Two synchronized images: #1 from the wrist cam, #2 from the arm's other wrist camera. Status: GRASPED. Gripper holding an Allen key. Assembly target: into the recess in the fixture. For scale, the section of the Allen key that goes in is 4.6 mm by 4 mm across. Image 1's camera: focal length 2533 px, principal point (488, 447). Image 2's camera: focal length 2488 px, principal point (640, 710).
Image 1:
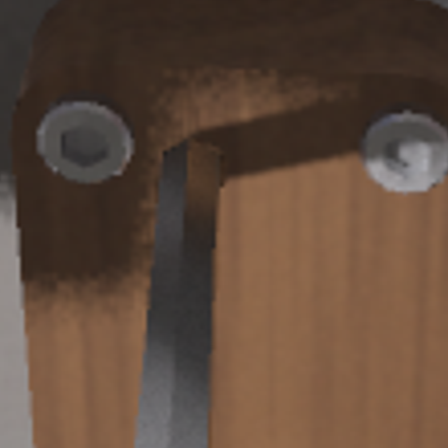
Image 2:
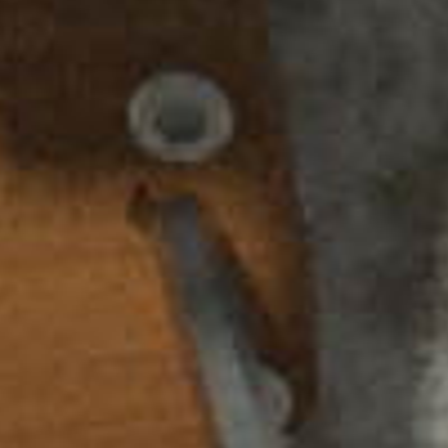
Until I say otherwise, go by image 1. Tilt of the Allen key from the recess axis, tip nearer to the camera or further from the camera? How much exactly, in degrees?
10.7° further
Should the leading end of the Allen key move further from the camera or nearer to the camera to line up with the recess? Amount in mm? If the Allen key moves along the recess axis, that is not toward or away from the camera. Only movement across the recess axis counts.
1 mm further
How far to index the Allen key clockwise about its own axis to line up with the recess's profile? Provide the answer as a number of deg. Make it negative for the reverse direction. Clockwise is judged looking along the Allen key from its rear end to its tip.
3.3
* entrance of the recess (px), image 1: (194, 168)
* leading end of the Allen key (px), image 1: (191, 166)
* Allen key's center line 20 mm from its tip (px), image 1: (184, 274)
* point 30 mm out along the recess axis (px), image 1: (156, 412)
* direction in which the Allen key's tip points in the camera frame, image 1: [-0.08, -0.44, 0.89]
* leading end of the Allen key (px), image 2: (178, 220)
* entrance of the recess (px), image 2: (163, 210)
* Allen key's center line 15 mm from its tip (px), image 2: (216, 349)
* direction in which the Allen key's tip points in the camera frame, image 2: [-0.29, -0.68, 0.67]
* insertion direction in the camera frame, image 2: [-0.11, -0.67, 0.73]
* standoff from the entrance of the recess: 2 mm
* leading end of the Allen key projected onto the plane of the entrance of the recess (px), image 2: (179, 208)
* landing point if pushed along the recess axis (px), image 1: (193, 155)
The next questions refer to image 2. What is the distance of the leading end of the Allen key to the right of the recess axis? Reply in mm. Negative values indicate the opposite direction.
1
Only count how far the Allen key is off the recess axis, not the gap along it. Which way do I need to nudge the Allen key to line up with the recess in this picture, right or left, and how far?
Left, 1 mm
